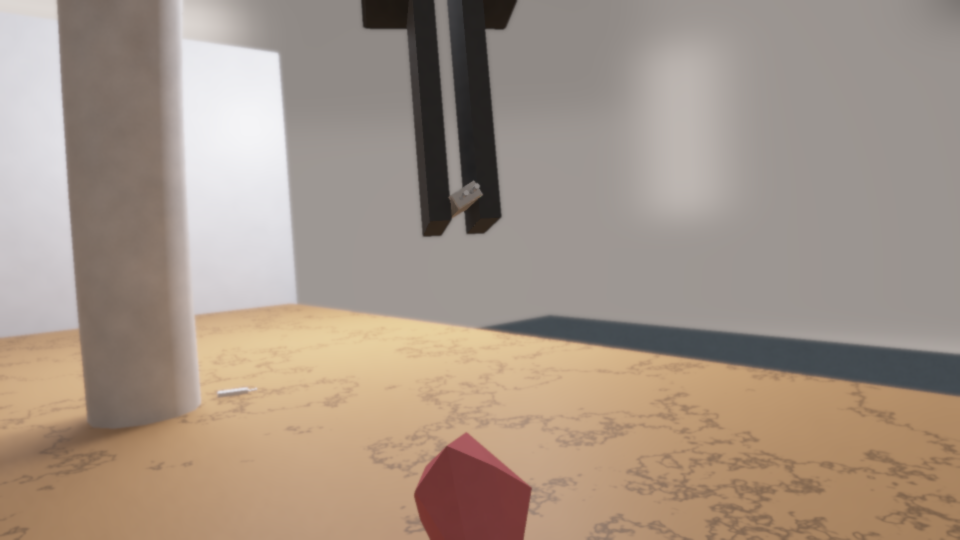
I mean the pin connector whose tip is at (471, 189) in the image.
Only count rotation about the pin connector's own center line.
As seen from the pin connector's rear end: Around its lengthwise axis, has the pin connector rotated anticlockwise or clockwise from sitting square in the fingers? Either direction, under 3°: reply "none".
Clockwise
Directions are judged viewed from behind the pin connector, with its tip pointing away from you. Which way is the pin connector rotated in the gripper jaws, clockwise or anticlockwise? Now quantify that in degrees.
Clockwise, 29°
